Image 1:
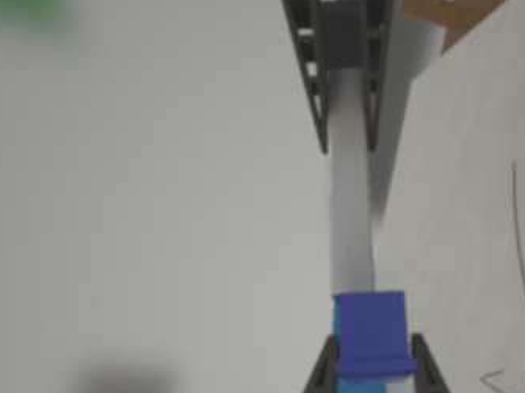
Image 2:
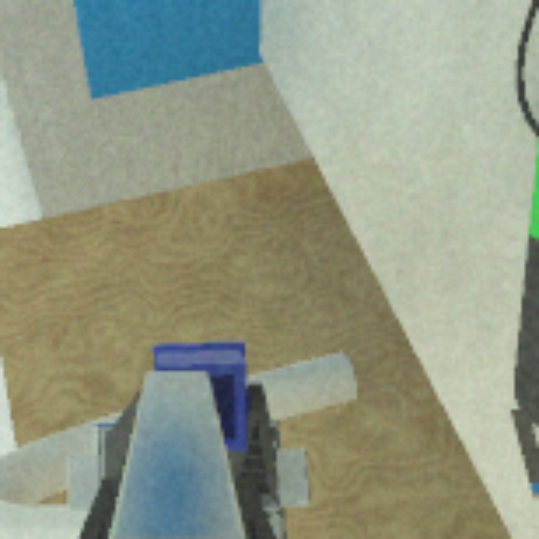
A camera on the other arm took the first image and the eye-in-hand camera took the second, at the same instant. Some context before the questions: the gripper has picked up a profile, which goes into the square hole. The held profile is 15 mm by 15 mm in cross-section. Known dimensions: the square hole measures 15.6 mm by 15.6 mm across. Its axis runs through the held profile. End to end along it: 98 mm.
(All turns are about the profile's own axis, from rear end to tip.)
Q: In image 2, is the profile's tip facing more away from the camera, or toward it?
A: away
